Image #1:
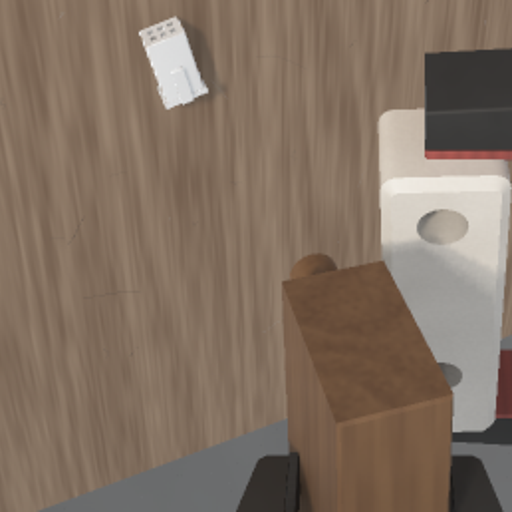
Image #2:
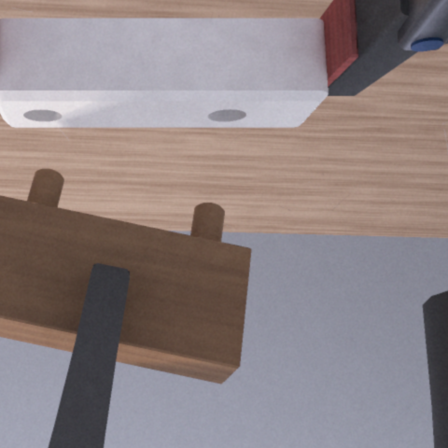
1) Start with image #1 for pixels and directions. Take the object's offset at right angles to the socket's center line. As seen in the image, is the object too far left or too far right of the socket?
Too far left

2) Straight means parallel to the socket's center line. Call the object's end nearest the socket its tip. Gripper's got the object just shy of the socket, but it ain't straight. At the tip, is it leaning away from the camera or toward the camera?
Away

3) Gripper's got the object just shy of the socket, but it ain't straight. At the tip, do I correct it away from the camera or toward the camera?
Toward

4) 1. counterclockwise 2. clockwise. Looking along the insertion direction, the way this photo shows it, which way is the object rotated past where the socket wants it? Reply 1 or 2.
2

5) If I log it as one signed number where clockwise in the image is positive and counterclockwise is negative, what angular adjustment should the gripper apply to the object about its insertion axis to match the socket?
-3°

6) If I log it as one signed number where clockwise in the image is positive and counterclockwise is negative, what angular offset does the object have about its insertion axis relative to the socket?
3°

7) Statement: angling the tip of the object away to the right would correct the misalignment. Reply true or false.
true
